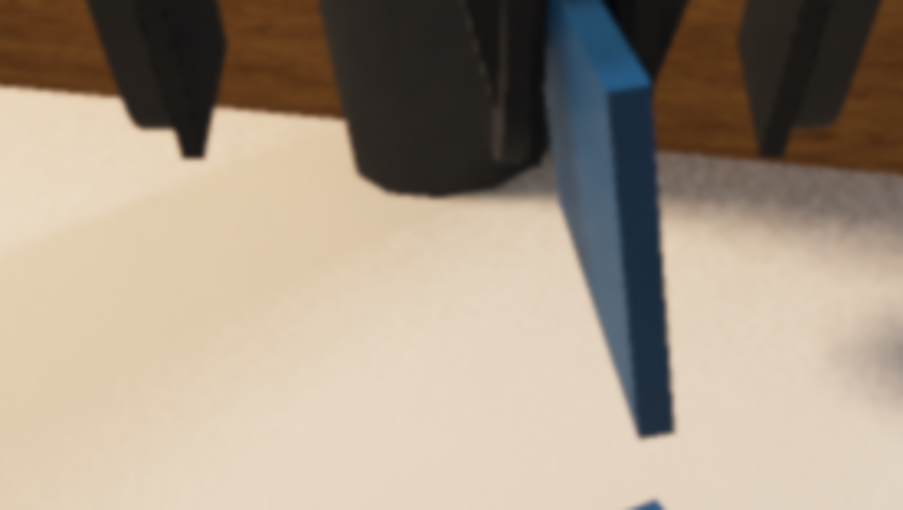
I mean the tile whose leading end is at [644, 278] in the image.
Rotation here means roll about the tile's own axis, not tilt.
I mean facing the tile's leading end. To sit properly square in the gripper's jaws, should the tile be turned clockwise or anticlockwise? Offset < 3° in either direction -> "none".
Clockwise
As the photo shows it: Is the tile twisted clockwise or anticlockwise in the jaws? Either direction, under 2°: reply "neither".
Anticlockwise
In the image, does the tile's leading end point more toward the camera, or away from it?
Toward
